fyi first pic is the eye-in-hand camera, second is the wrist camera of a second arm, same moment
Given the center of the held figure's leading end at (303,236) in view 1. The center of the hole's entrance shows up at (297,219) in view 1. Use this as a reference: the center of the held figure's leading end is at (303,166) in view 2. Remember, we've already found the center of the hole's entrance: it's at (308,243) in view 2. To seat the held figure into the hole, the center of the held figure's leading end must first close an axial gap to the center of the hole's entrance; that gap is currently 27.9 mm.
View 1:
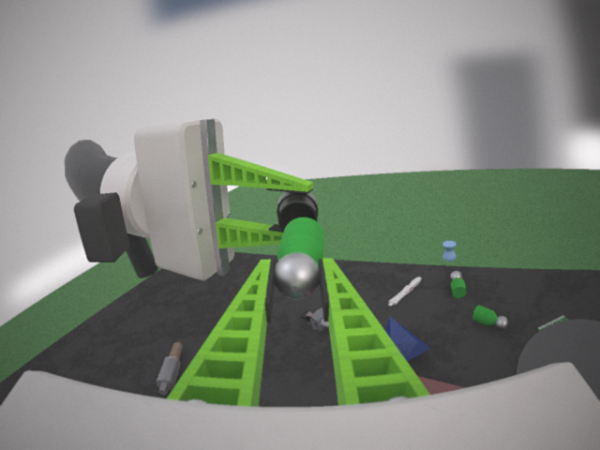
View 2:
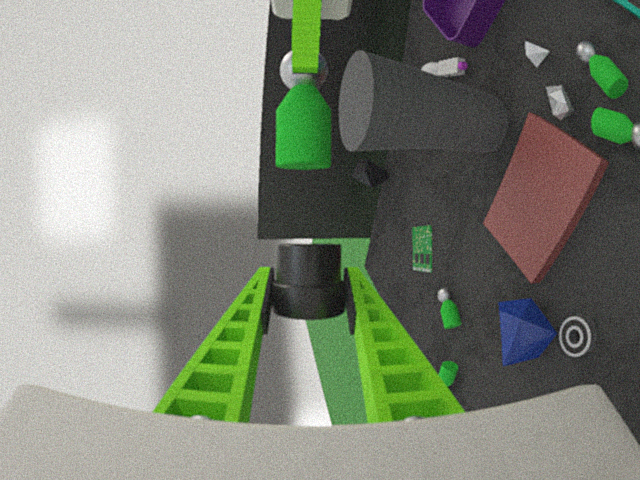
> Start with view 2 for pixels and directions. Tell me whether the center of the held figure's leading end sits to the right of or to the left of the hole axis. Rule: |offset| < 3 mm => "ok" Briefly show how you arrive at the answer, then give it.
Leading end at (303,166), hole at (308,243)
Gap along the axis ≈ 27.9 mm
Pushed straight in, it lands at (303,243)
Its miss has a component of 5.3 px to the left
Scale that way ≈ 2.85 px/mm
Offset = 5.3 / 2.85 = 1.9 mm
Answer: ok

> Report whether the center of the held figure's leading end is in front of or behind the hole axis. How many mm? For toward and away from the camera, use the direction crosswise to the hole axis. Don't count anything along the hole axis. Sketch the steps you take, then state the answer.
View 2: leading end at (303,166), hole at (308,243)
View 1: leading end at (303,236), hole at (297,219)
Let g be the gap along the axis, d the offset away from view 2's camera, and s the offset to the right in view 2
s ≈ -1.9 mm
In view 2 it looks 28.0 mm out along the axis: 1.0 g + 0.02 d = 28.0
In view 1 it looks 2.7 mm across the axis (right is positive): 1.0 d = 2.7
Solving: g = 27.9 mm, d = 2.7 mm
Answer: Behind, 2.7 mm

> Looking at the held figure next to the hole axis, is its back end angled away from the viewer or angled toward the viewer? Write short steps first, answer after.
Leading end at (303,166)
30 mm back along its center line: (303,88)
If it were straight, that would be at (303,91)
The difference has a component of 3.3 px toward the viewer
At about 1.12 px/mm, that's 3.3 / 1.12 = 2.9 mm
Its back end leans asin(2.9 / 30) = 6° that way, so its leading end points away from the viewer
Answer: Toward
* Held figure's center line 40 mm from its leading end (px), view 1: (296,279)
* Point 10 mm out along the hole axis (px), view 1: (298,226)
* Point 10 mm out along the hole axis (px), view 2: (308,215)
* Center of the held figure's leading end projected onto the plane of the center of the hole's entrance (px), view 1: (302,216)
